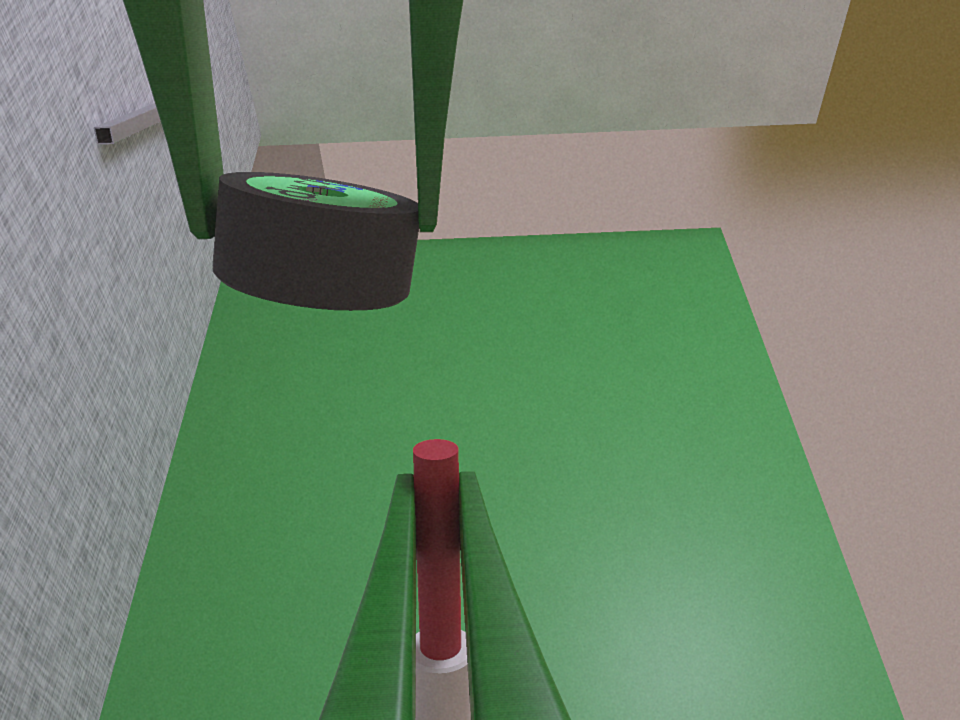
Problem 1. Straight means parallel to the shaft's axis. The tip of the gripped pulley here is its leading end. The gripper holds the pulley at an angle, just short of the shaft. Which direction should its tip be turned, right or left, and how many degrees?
Right, 10 degrees

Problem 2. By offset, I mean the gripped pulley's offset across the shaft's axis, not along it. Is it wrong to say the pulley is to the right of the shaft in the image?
Yes

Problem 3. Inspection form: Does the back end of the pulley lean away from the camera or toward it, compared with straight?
The back end leans 2° away from the camera.

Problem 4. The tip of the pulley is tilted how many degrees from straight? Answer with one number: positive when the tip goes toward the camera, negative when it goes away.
+2°

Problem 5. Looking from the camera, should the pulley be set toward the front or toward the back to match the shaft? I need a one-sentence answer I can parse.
It should be set toward the front.

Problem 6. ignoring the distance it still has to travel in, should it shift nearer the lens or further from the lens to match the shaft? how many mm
nearer the lens, 16 mm

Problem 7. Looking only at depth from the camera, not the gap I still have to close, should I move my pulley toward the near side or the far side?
Toward the near side.
